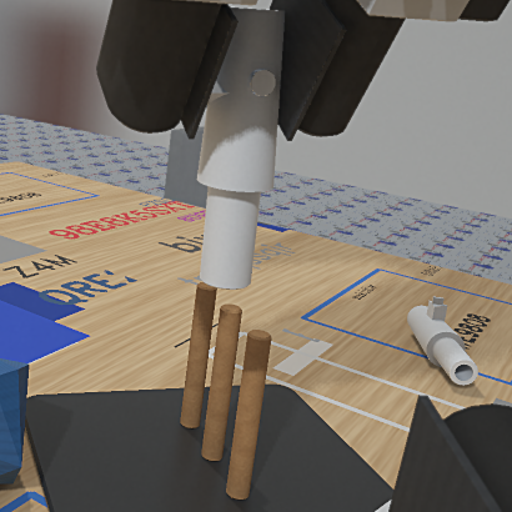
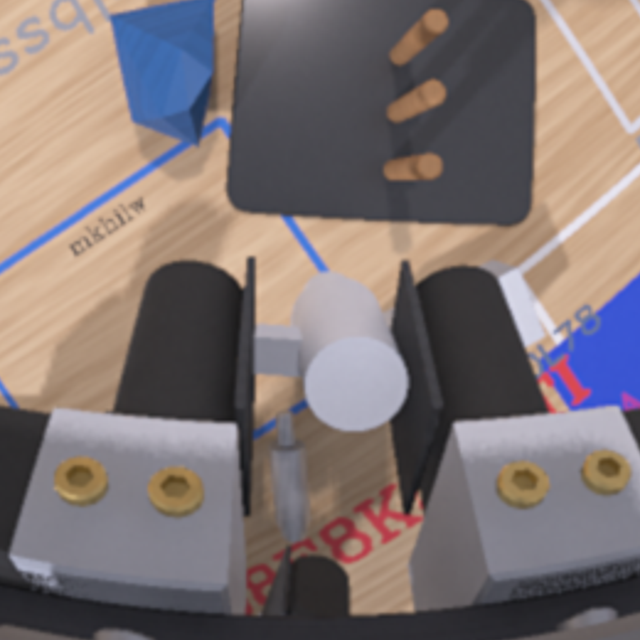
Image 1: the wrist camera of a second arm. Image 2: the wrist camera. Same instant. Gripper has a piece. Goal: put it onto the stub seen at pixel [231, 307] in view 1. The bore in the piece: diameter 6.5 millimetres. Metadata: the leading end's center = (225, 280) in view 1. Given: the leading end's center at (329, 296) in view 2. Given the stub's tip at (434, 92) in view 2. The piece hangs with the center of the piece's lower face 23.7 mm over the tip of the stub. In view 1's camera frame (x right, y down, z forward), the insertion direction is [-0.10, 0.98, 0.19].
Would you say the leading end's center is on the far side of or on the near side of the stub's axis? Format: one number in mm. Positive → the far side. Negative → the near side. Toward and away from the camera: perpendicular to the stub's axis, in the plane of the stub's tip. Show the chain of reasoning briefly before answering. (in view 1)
View 1: leading end at (225, 280), stub at (231, 307)
View 2: leading end at (329, 296), stub at (434, 92)
Let g be the gap along the axis, d the offset away from view 1's camera, and s the offset to the right in view 1
s ≈ -2.2 mm
In view 1 it looks 5.0 mm out along the axis: 0.94 g + 0.34 d = 5.0
In view 2 it looks -35.3 mm out along the axis: 0.29 g + 0.8 d + 0.52 s = -35.3
Solving: g = 23.9 mm, d = -51.4 mm
So: -51.4

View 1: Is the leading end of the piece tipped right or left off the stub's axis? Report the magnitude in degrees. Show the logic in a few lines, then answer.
Leading end at (225, 280)
50 mm back along its center line: (251, 26)
If it were straight, that would be at (257, 26)
The difference has a component of 6.7 px left
At about 5.43 px/mm, that's 6.7 / 5.43 = 1.2 mm
Its tail end leans asin(1.2 / 50) = 1° that way, so its leading end points right
So: right, 1°

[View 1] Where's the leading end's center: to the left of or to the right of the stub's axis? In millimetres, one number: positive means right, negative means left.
-2.2

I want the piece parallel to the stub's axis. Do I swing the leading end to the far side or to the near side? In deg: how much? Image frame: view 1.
near side, 2°
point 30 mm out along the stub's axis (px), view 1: (245, 199)
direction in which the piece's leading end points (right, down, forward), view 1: [-0.07, 0.97, 0.22]
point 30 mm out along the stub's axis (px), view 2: (473, 71)
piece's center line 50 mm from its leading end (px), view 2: (353, 376)
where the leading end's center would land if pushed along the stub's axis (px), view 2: (318, 279)
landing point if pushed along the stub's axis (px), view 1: (210, 390)
